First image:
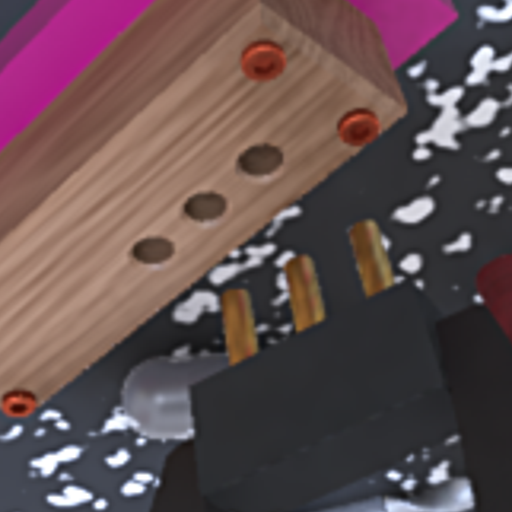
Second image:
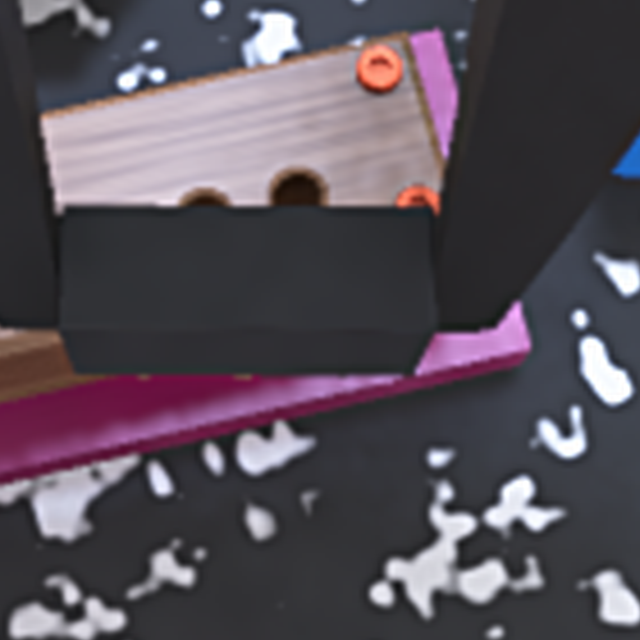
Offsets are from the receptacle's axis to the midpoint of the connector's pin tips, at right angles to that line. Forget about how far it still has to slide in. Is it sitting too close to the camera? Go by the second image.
Yes
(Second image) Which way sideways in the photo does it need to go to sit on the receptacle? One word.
left
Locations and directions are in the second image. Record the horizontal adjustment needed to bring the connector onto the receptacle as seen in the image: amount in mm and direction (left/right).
4.0 mm left
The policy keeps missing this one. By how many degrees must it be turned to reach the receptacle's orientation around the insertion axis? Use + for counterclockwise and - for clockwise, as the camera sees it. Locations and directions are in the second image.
14°
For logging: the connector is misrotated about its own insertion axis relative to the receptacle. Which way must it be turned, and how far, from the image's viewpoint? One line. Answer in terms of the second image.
counterclockwise 14 degrees
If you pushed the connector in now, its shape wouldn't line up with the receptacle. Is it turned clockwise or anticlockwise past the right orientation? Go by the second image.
It's turned clockwise past it.
